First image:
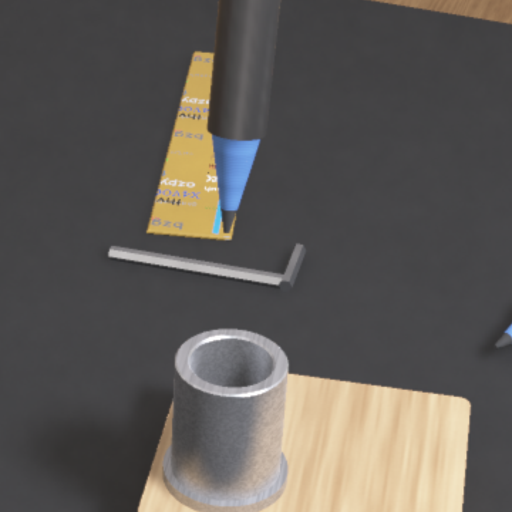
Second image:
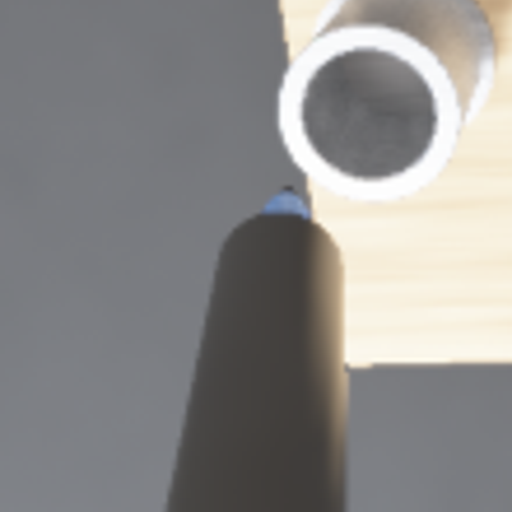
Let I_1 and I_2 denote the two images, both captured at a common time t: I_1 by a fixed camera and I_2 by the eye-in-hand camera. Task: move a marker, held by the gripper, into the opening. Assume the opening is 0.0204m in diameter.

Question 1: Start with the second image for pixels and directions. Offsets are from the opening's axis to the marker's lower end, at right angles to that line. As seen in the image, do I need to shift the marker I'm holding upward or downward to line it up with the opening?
downward

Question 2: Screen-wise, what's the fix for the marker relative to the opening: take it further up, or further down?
Take it further down on the screen.

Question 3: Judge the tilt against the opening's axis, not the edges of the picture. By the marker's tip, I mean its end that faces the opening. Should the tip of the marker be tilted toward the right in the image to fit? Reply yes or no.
yes

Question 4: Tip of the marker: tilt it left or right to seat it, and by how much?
Right by 12°

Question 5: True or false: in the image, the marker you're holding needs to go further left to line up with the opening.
False

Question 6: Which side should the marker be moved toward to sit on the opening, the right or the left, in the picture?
right
